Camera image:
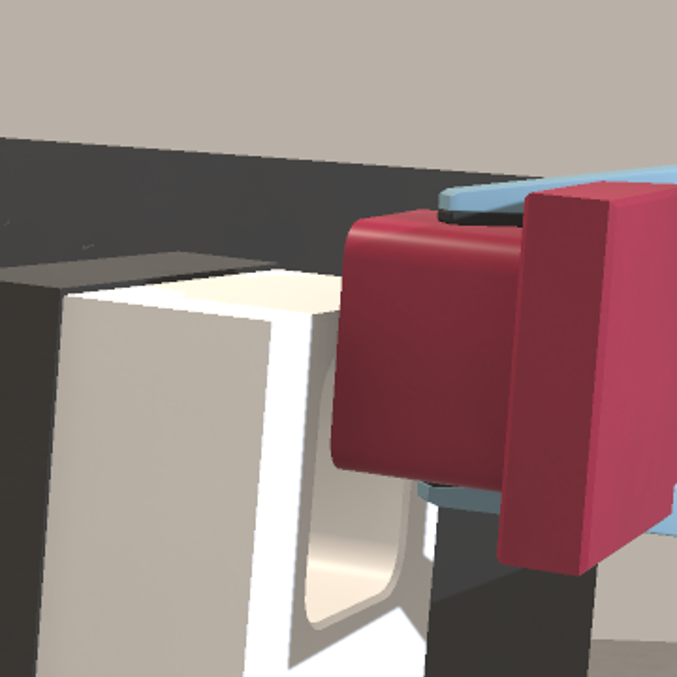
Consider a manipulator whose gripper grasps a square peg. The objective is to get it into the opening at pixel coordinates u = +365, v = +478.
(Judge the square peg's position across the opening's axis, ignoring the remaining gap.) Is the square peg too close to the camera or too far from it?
Too close
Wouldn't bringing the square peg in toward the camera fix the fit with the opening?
No
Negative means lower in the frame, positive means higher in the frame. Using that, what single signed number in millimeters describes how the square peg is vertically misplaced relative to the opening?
+24.0 mm
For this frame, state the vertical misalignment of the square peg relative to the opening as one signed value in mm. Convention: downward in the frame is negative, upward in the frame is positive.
+24.0 mm
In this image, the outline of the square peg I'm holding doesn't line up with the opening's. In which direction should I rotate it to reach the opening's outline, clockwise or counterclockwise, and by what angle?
Clockwise, 2°.
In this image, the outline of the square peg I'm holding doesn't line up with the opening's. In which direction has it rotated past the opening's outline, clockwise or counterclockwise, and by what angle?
Counterclockwise, 2°.
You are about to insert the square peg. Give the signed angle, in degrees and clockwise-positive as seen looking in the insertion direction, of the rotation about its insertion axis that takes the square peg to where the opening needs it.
+2°
